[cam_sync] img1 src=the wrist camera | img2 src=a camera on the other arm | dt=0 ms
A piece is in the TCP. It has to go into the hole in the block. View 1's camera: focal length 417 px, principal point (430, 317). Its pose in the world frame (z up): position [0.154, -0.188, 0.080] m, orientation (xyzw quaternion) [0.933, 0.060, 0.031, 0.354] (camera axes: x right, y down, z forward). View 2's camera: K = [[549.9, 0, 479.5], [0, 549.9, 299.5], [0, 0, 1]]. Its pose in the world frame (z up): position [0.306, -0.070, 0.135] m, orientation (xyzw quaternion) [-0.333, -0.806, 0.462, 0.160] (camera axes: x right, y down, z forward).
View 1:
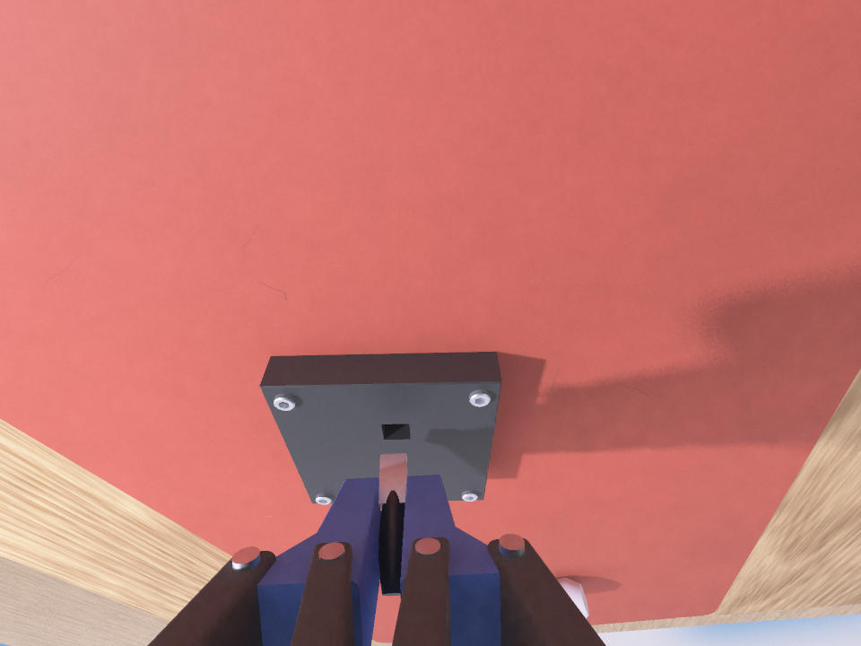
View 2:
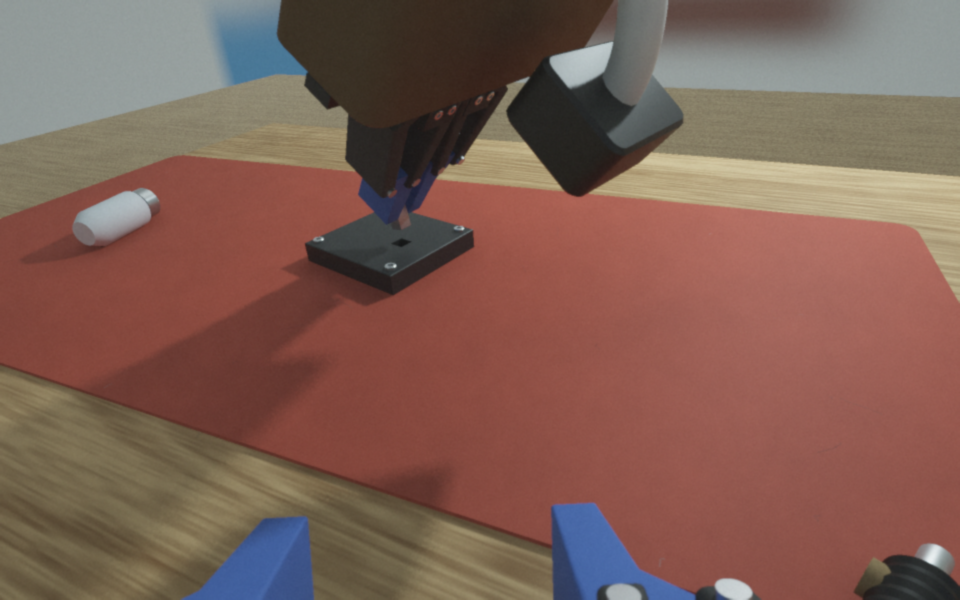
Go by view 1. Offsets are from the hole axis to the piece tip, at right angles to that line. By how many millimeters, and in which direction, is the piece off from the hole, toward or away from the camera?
2.0 mm toward the camera
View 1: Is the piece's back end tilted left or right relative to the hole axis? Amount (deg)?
Right, 3°
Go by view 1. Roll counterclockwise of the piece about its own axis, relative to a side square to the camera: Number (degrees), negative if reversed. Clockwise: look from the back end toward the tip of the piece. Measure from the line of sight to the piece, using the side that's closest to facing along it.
5
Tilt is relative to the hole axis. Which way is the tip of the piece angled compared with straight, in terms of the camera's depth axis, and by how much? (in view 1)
Toward the camera, 11°
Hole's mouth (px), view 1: (396, 432)
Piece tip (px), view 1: (394, 457)
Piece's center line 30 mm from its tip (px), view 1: (393, 588)
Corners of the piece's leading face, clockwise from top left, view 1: (380, 453), (406, 452), (408, 461), (382, 462)
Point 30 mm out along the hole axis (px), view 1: (390, 541)
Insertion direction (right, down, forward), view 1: [-0.01, -0.66, 0.75]
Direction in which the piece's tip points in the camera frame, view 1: [-0.04, -0.79, 0.61]
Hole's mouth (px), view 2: (401, 242)
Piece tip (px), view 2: (401, 227)
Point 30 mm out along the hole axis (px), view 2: (393, 188)
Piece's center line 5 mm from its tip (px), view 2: (399, 218)
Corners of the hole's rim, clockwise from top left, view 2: (390, 243), (401, 238), (412, 241), (401, 247)
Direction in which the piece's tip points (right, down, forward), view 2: [0.21, 0.88, 0.43]
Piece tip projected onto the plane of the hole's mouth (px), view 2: (404, 243)
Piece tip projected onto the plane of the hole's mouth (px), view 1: (396, 428)
